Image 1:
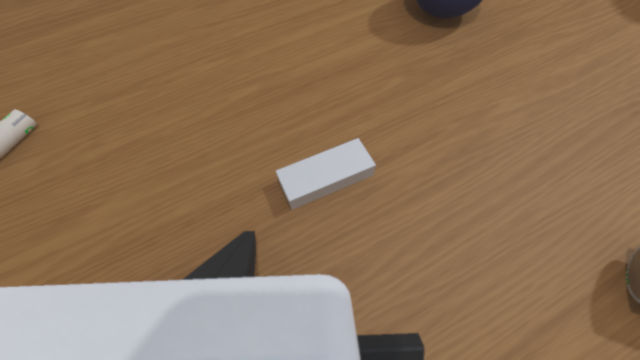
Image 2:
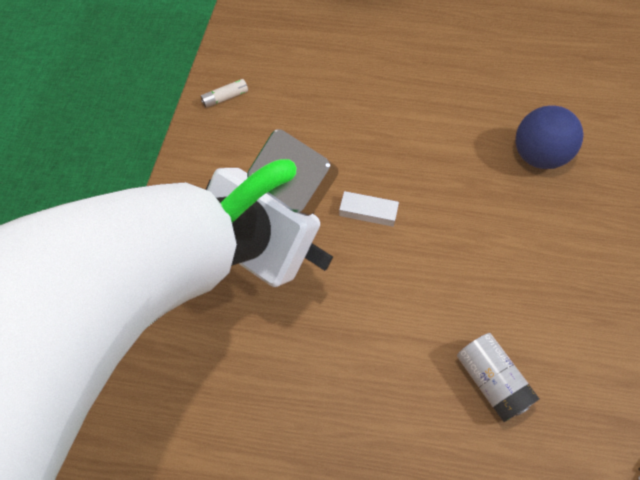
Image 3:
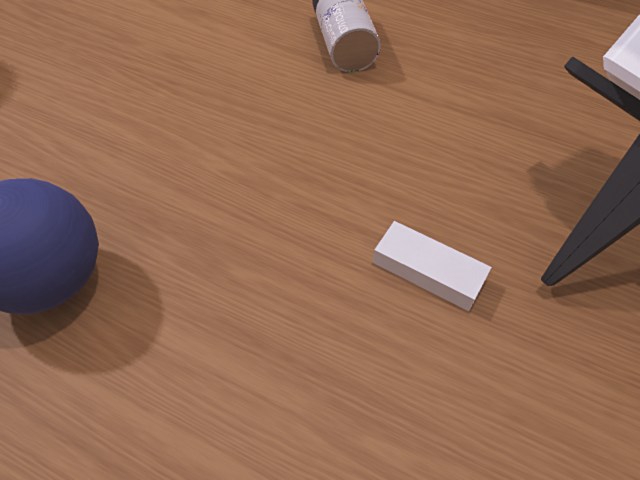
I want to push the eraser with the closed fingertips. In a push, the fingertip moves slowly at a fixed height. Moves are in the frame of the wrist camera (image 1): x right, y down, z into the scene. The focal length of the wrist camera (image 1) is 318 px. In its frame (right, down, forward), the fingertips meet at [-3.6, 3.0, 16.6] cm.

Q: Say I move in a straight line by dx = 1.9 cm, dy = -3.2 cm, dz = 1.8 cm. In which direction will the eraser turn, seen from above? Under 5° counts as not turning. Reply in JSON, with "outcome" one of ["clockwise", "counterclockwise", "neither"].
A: {"outcome": "clockwise"}
